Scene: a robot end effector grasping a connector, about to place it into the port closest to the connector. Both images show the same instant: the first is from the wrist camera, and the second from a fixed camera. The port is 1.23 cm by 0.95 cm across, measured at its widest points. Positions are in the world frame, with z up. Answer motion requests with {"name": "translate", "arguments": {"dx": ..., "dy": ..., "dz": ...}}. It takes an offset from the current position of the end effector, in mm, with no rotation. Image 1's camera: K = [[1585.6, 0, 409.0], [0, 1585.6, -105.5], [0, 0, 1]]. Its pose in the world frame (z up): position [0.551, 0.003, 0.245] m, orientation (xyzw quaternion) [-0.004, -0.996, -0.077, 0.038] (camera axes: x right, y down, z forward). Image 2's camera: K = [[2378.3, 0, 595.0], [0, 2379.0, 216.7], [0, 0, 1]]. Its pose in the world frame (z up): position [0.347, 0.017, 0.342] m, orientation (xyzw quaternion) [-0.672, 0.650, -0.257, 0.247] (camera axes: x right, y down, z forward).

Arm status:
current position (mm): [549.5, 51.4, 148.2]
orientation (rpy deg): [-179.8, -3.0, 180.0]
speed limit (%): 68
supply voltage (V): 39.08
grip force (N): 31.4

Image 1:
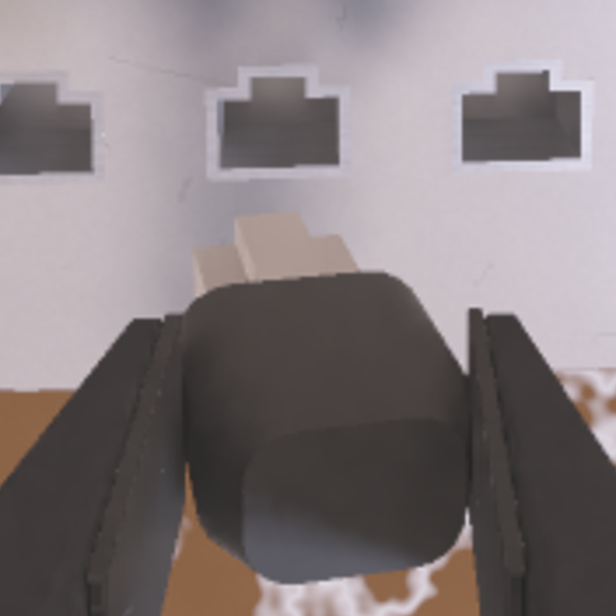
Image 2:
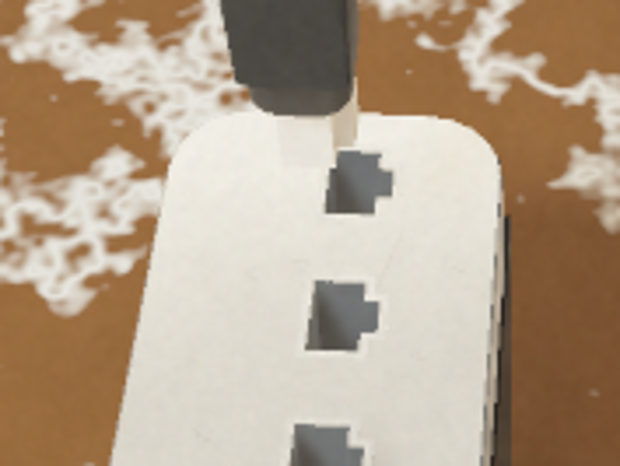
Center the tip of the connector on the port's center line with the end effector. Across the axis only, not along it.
{"name": "translate", "arguments": {"dx": -0.8, "dy": -0.8, "dz": 0.0}}

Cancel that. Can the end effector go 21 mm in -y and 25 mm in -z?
{"name": "translate", "arguments": {"dx": 0.0, "dy": -21.0, "dz": -25.0}}
